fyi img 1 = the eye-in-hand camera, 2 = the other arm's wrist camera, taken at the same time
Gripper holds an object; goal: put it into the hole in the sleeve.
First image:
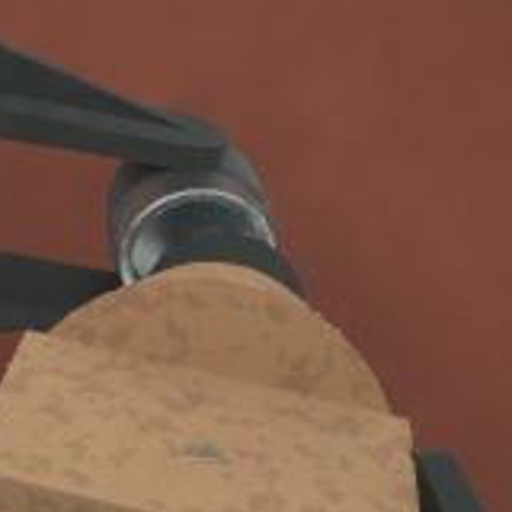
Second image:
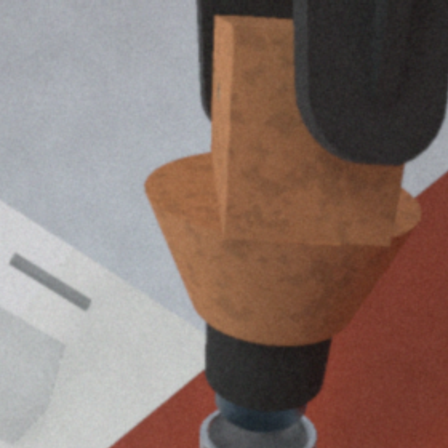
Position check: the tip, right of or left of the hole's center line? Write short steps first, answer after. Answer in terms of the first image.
Tip at (227, 283), hole at (198, 264)
Gap along the axis ≈ 4.8 mm
Pushed straight in, it lands at (224, 271)
Its miss has a component of 22.9 px right
Scale that way ≈ 5.72 px/mm
Offset = 22.9 / 5.72 = 4.0 mm
Answer: right

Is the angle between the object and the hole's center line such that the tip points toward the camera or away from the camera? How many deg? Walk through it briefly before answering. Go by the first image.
Tip at (227, 283)
50 mm back along its center line: (200, 444)
If it were straight, that would be at (273, 450)
The difference has a component of 19.4 px toward the camera
At about 6.13 px/mm, that's 19.4 / 6.13 = 3.2 mm
Its tail end leans asin(3.2 / 50) = 4° that way, so its tip points away from the camera
Answer: away, 4°

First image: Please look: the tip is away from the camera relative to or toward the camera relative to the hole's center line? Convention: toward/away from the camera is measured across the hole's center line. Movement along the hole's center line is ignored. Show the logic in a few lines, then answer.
The first image: tip at (227, 283), hole at (198, 264)
The second image: tip at (260, 402), hole at (259, 430)
Let g be the gap along the axis, d the offset away from the first image's camera, and s the offset to the right in the first image
s ≈ 4.0 mm
In the first image it looks 4.5 mm out along the axis: 0.44 g + 0.9 d - 0.02 s = 4.5
In the second image it looks 6.6 mm out along the axis: 0.84 g + 0.3 d + 0.45 s = 6.6
Solving: g = 4.7 mm, d = 2.8 mm
Answer: away

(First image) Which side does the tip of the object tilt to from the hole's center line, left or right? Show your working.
Tip at (227, 283)
50 mm back along its center line: (200, 444)
If it were straight, that would be at (273, 450)
The difference has a component of 69.9 px left
At about 7.53 px/mm, that's 69.9 / 7.53 = 9.3 mm
Its tail end leans asin(9.3 / 50) = 11° that way, so its tip points right
Answer: right

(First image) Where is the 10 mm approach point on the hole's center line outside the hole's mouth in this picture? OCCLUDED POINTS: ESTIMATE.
(204, 289)

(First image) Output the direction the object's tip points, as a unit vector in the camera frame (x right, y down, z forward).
[0.20, -0.45, 0.87]

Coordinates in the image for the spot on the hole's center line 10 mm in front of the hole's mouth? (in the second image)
(261, 393)

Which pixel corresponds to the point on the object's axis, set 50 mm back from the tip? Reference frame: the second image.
(282, 199)

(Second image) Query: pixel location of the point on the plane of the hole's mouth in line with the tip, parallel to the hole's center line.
(259, 419)
